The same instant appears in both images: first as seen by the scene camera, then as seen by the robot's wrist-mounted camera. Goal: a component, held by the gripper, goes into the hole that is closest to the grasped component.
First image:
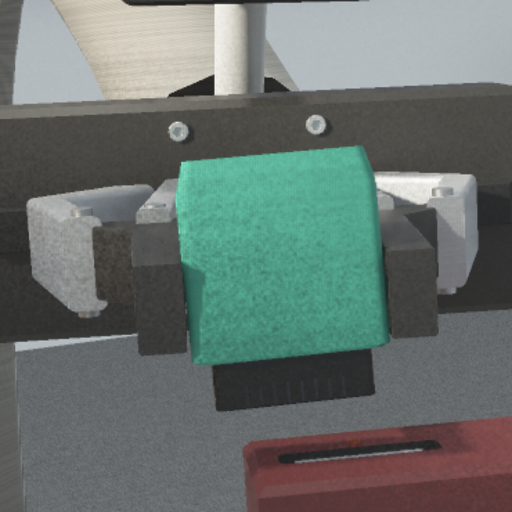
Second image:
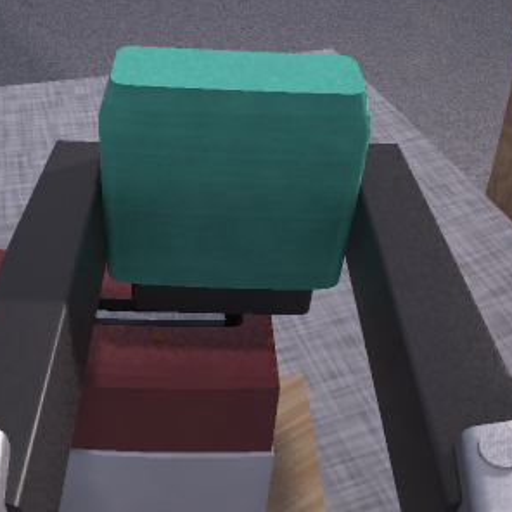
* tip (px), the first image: (295,401)
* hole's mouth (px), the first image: (359,451)
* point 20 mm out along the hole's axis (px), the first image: (353,339)
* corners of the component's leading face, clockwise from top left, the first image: (215,407), (372,389), (376,395), (216,412)
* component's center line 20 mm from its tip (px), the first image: (284,288)
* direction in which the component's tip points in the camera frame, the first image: [0.09, 0.99, 0.09]
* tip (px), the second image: (221,300)
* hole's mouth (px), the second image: (160,313)
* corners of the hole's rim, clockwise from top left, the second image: (80,297), (241,300), (243,326), (76,323)
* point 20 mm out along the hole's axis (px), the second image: (156,226)
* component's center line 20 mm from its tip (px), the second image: (227,210)
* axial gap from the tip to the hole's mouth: 8.8 mm
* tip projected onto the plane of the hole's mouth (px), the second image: (219,335)
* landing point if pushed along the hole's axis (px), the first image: (298,449)

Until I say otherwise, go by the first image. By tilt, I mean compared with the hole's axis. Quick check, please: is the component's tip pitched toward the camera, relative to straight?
Yes

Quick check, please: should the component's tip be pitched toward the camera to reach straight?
No

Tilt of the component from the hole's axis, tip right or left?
right

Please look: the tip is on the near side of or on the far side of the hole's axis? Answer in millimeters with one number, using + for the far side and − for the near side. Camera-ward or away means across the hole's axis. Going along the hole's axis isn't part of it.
4.1

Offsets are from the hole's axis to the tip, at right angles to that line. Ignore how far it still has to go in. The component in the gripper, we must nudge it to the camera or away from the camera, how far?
To the camera, 4.1 mm.

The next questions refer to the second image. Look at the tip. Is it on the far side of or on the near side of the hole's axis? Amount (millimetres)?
near side, 5.4 mm

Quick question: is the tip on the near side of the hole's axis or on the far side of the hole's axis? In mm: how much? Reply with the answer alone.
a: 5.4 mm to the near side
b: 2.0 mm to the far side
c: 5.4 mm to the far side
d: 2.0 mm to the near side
a
